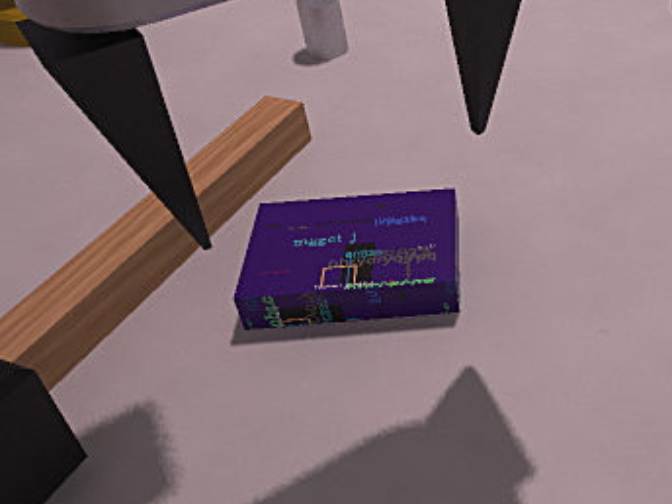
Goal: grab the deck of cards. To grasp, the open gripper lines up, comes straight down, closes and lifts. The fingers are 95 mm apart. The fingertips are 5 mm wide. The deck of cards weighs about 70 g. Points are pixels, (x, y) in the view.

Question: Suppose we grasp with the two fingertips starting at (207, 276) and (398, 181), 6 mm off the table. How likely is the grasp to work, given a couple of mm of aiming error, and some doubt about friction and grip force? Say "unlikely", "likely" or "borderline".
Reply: unlikely
